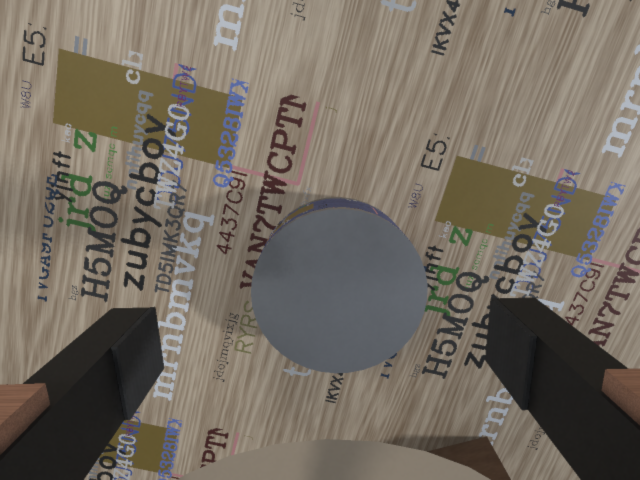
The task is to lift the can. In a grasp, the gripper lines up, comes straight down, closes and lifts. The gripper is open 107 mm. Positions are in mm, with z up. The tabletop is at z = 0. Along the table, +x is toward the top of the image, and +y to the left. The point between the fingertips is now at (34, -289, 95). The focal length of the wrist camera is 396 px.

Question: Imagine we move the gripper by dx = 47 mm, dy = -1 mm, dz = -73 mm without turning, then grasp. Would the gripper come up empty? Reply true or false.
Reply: true

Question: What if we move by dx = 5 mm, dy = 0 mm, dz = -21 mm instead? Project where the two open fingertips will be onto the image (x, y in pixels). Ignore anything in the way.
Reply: (180, 297) and (465, 290)
